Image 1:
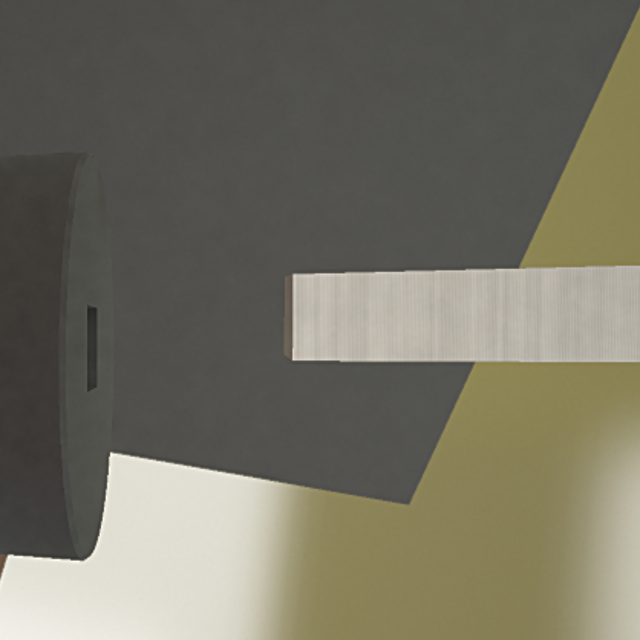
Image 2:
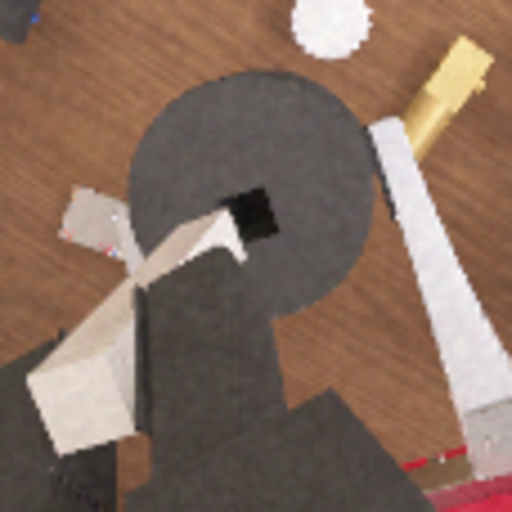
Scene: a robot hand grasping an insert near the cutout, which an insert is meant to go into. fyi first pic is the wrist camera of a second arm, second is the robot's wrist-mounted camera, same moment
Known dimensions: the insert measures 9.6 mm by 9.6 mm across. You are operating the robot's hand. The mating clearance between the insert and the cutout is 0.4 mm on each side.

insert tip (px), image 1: (288, 316)
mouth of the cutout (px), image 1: (92, 347)
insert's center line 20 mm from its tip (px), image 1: (486, 314)
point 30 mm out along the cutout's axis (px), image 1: (359, 349)
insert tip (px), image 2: (212, 241)
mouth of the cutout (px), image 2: (248, 216)
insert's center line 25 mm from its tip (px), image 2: (187, 273)
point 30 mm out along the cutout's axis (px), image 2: (226, 245)
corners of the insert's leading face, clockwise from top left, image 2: (179, 226), (227, 208), (245, 256), (198, 273)
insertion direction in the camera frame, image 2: [0.24, -0.04, 0.97]
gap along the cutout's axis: 22.6 mm
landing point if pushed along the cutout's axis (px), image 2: (230, 219)
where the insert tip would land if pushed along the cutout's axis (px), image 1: (93, 317)
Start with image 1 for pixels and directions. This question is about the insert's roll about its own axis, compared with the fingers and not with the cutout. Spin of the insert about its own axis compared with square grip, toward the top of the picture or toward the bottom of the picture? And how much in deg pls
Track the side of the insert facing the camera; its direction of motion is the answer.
11° up
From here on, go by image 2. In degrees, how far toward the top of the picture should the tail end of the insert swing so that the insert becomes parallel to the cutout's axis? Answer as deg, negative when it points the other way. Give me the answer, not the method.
+1
